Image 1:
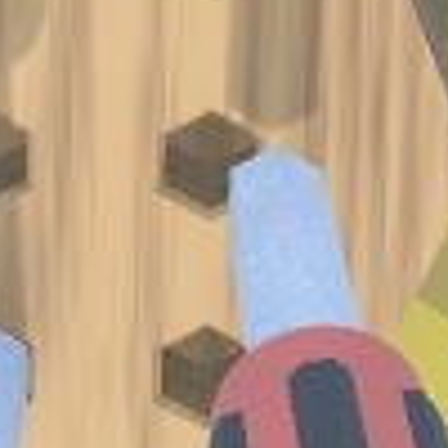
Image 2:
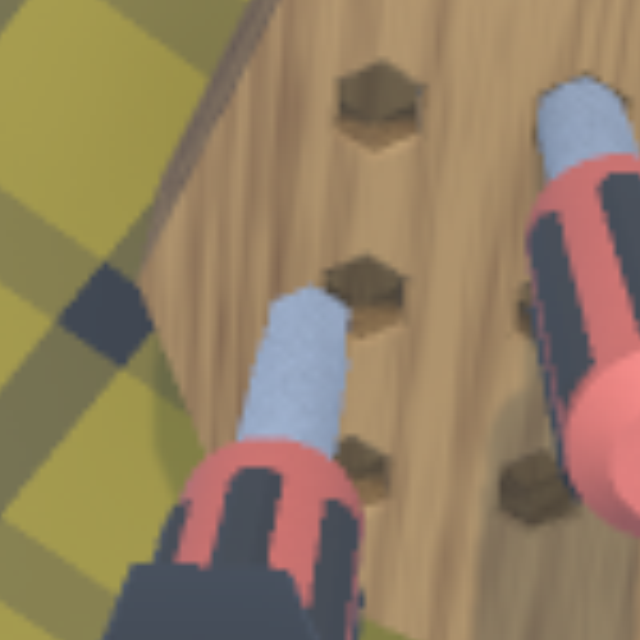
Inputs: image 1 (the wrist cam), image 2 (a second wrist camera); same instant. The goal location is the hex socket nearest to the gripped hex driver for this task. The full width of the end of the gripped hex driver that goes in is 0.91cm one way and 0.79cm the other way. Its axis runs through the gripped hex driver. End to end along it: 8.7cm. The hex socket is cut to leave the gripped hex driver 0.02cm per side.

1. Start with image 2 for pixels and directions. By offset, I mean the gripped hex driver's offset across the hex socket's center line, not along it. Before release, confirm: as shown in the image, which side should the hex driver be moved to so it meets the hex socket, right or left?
Right
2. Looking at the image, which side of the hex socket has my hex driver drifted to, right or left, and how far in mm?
Left, 5.6 mm
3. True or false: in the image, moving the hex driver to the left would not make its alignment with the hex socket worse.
False
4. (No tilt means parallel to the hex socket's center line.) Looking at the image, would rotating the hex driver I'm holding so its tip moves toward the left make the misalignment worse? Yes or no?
No
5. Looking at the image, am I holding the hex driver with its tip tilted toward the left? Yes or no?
No
